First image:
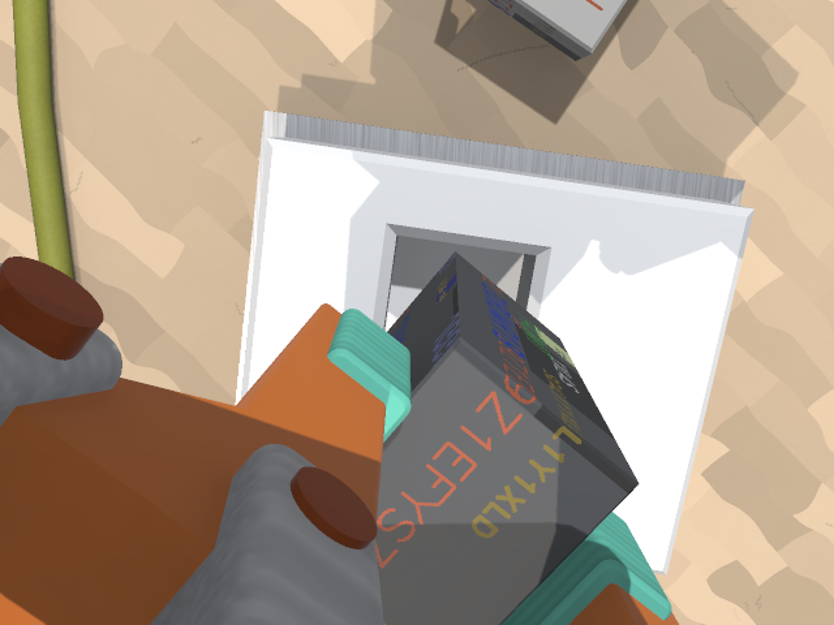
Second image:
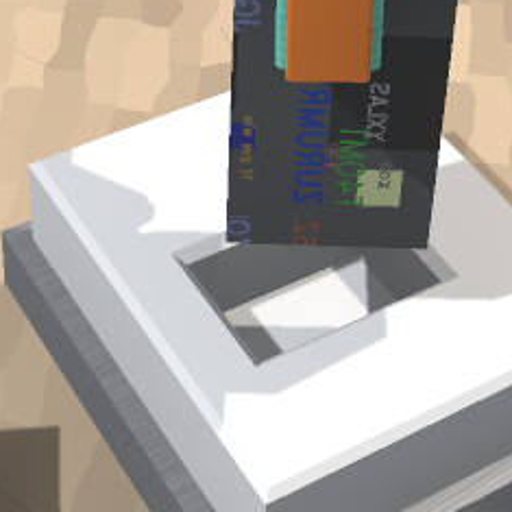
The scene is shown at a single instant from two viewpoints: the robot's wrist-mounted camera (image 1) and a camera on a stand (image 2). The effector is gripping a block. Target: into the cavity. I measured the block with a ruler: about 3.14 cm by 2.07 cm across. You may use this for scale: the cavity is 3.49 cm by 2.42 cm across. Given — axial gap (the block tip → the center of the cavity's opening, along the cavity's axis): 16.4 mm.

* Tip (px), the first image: x=440, y=371
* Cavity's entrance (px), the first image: x=451, y=345
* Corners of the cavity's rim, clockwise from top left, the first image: x=396, y=236, x=538, y=257, x=503, y=448, x=369, y=429
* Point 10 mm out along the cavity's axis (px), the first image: x=453, y=361
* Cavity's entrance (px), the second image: x=314, y=264
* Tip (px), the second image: x=325, y=199
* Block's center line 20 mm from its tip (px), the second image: x=332, y=106
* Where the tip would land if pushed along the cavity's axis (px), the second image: x=321, y=272
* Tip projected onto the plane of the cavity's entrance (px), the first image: x=439, y=344
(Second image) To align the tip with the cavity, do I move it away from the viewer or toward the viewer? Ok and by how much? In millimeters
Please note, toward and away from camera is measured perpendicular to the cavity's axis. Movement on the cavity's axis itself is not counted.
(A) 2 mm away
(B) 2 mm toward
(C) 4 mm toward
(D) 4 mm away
A
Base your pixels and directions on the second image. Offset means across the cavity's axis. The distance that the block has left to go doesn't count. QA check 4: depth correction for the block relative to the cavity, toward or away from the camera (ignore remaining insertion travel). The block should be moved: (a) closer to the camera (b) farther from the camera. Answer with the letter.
b
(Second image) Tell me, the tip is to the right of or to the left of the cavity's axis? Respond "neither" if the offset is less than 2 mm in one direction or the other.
neither
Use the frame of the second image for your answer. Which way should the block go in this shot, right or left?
It should go left.
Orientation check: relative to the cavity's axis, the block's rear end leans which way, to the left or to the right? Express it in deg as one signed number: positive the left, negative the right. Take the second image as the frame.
-1
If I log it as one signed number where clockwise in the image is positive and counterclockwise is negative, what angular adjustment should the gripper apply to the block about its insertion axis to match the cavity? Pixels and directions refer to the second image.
-31°
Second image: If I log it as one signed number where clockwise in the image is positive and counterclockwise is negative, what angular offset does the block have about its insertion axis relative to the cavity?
31°
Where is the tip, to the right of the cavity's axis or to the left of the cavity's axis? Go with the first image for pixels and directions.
Left
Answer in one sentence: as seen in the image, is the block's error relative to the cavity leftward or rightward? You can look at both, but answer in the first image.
Its error is leftward.
